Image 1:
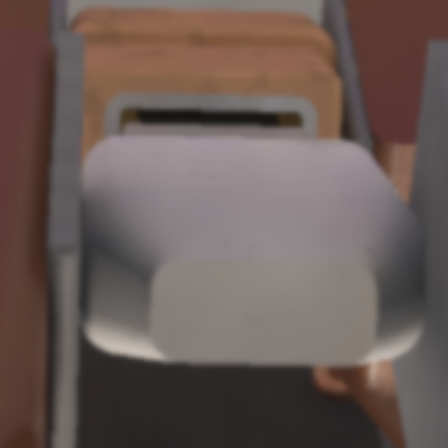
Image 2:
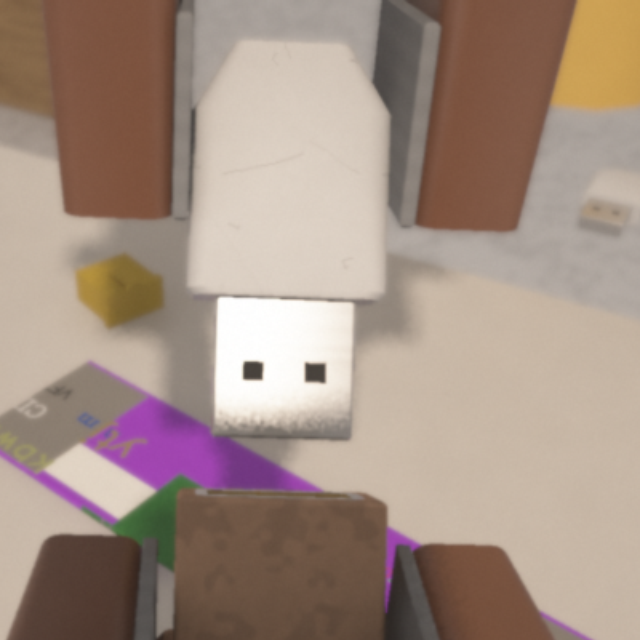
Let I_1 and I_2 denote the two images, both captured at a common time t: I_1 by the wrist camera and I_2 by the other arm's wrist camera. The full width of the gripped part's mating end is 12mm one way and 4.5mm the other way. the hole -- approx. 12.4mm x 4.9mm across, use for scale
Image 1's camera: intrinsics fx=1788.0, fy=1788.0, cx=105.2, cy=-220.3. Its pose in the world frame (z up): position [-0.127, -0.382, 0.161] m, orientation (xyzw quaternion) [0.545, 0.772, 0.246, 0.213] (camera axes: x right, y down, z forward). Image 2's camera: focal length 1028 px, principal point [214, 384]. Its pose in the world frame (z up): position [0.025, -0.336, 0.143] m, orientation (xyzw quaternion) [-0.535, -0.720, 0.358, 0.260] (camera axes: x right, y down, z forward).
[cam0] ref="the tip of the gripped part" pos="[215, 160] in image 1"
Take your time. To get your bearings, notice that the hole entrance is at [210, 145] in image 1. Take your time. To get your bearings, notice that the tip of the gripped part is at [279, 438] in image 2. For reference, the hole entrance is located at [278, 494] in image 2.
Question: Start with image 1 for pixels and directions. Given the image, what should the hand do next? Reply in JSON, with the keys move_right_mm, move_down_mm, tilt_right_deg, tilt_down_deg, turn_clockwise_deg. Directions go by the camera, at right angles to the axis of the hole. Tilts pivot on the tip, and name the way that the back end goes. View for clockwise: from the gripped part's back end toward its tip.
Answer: {"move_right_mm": 0.0, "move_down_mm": 0.0, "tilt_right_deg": 0, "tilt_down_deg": 0, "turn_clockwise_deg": 0}
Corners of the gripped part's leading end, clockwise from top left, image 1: [123, 123], [308, 127], [307, 197], [121, 192]
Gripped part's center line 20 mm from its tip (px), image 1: [239, 237]
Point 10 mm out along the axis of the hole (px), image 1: [220, 176]
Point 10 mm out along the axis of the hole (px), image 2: [281, 379]
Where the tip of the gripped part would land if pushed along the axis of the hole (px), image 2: [278, 494]
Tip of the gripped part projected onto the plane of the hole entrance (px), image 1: [210, 145]
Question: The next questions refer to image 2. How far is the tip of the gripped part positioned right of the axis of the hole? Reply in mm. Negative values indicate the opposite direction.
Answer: 0.0
